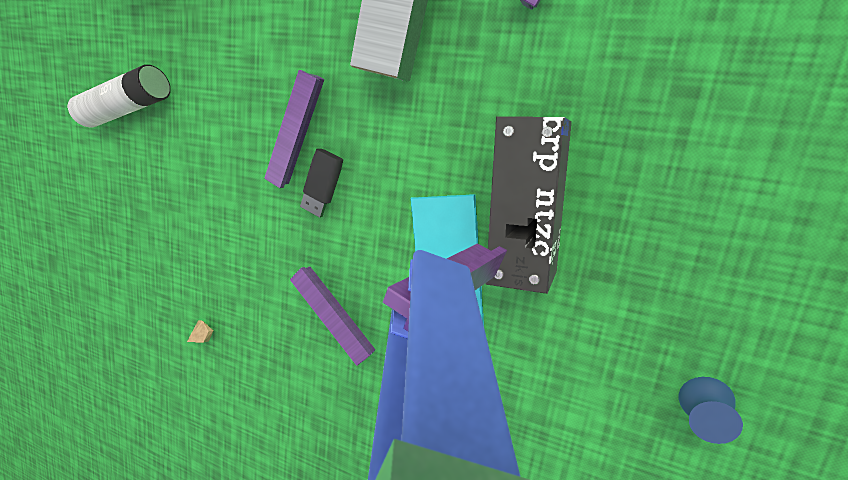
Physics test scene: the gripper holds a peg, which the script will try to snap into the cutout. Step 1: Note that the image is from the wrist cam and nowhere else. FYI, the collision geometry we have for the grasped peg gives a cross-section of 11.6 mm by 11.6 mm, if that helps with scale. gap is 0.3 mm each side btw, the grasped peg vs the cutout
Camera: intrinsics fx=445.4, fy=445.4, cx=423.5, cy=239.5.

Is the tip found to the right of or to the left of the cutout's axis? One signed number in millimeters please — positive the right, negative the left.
-9.7

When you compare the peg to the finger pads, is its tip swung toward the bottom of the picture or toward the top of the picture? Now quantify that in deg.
4° up

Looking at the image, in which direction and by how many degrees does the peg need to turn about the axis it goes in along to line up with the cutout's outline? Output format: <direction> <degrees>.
counterclockwise 20

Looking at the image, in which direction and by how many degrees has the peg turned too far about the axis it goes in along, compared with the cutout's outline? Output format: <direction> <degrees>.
clockwise 20

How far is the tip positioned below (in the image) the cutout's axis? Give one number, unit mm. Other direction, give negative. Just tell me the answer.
+7.6

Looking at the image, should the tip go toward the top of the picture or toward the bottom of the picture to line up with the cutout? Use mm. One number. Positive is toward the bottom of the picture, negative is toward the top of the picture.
-7.6

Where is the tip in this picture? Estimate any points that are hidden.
(488, 255)

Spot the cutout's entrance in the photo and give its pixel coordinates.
(520, 232)

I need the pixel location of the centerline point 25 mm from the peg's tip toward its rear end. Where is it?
(461, 271)

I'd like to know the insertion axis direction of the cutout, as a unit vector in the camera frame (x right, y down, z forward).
[0.38, -0.19, 0.91]

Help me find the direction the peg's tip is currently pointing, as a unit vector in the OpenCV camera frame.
[0.49, -0.18, 0.85]

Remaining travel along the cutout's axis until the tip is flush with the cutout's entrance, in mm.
Can't tell exactly when looking along the axis: roughly 10 to 29 mm. A look from the side would help.

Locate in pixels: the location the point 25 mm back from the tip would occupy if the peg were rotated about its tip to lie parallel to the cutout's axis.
(469, 272)

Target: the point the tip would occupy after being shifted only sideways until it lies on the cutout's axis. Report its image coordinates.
(514, 238)

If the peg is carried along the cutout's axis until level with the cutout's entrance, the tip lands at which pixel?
(495, 248)
